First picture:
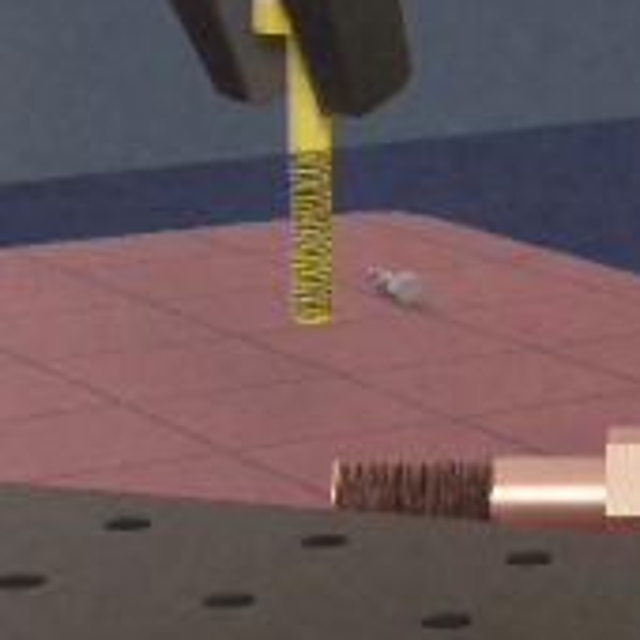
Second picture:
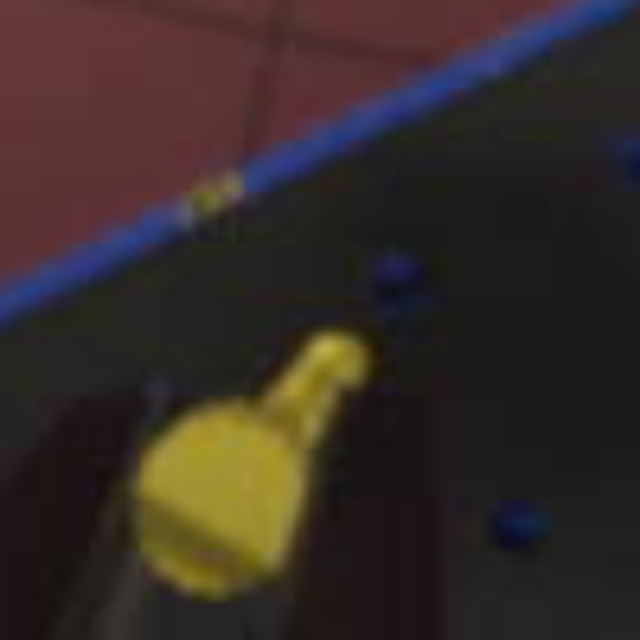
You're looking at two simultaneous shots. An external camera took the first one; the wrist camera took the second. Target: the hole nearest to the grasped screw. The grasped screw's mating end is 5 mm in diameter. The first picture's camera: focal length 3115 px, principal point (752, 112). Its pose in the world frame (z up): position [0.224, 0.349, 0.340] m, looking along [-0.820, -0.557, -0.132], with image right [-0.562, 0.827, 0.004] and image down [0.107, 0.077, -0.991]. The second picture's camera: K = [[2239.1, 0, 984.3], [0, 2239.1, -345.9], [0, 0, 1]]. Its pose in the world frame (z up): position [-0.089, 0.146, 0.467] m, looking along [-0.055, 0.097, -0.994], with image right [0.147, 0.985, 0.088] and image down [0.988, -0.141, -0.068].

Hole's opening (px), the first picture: (324, 540)
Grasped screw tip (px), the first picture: (312, 318)
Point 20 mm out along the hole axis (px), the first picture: (322, 377)
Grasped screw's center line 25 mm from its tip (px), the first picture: (308, 110)
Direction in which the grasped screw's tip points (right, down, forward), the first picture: [0.00, 0.99, 0.13]
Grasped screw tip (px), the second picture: (336, 362)
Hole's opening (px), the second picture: (399, 286)
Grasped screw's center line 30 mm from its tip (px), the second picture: (252, 466)
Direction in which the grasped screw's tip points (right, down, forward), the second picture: [-0.08, 0.06, 0.99]
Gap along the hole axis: 27.1 mm
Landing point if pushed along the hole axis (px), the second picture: (391, 294)
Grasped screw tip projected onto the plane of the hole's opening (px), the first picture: (316, 540)
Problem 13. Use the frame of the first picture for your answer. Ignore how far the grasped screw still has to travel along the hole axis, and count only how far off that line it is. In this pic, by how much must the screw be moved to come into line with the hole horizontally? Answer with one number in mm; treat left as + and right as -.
-1.0 mm
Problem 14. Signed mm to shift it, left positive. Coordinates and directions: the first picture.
-1.0 mm
